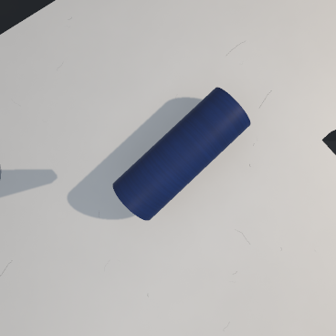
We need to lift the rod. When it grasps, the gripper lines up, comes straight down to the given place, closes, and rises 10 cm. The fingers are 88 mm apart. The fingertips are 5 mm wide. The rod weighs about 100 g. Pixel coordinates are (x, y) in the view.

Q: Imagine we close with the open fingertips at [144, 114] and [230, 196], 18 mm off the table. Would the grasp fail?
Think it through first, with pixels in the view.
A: Way in: clear.
The fingers overlap it by 20 mm from their tips.
Width at the pads: 37 mm
Once gripped, the pads press on it head-on.
Weight: about 100 g
Center of mass: [183, 153], 1 mm horizontally from the middle of where it's gripped
The pads can hold that.
Answer: No
